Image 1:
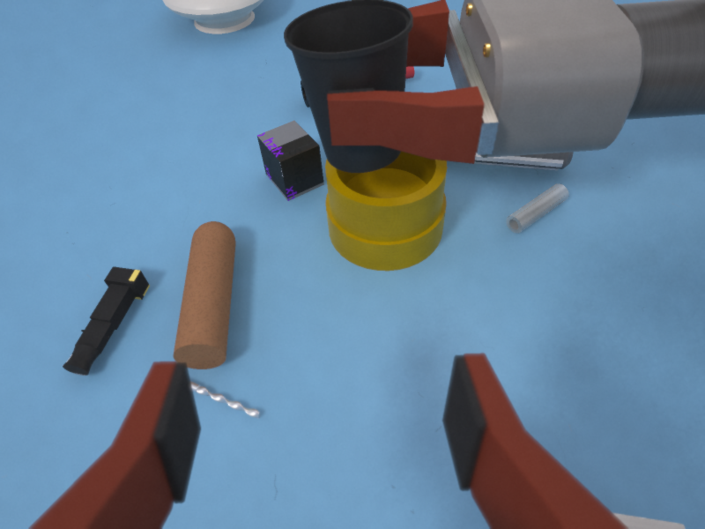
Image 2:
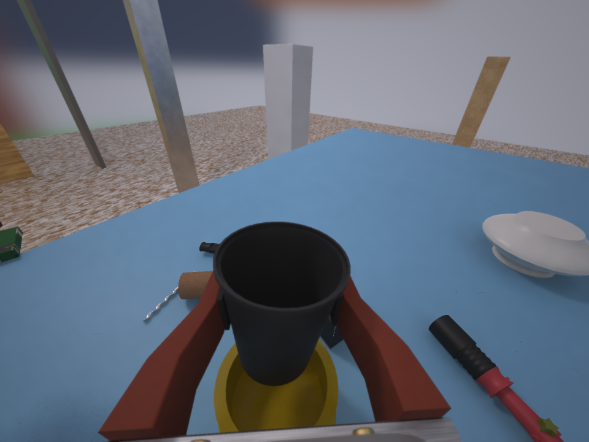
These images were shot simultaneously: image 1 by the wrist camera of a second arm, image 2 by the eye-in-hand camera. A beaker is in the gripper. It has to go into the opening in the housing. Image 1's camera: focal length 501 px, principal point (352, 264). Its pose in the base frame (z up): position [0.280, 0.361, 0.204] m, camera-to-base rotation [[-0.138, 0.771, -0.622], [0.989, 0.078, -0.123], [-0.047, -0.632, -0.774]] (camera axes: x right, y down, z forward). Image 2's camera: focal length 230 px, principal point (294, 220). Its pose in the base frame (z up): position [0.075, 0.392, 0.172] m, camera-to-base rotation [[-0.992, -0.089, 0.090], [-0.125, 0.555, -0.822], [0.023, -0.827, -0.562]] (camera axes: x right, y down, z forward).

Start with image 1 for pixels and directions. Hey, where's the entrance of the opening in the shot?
(385, 163)
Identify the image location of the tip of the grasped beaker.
(363, 149)
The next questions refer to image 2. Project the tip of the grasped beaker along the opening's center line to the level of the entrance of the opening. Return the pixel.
(275, 356)
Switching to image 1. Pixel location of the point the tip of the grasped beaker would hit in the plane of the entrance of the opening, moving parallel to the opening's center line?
(364, 166)
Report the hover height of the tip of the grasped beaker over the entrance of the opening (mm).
10.0
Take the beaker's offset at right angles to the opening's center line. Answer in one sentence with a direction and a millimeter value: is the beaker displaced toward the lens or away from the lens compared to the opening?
It is displaced 1.5 mm toward the lens.
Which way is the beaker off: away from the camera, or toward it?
toward
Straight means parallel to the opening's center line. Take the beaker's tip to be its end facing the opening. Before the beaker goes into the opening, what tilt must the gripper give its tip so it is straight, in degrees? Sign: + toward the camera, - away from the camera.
-4.1°
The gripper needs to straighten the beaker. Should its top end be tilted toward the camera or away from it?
toward
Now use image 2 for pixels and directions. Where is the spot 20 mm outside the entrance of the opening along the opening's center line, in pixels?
(276, 358)
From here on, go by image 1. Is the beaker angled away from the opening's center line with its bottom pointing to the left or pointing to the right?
Right
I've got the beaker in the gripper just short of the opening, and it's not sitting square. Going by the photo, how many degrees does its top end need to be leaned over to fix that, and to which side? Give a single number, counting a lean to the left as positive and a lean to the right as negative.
-4.5°
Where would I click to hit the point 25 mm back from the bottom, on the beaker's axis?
(357, 101)
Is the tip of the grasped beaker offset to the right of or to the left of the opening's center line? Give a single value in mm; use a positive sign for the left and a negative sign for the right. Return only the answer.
10.6
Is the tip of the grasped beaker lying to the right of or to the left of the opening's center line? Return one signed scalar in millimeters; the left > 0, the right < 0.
10.6
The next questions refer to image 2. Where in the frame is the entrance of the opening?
(277, 378)
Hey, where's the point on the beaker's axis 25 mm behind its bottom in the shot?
(278, 313)
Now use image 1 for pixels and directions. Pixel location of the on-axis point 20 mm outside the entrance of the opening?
(385, 129)
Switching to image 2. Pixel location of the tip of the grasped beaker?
(275, 346)
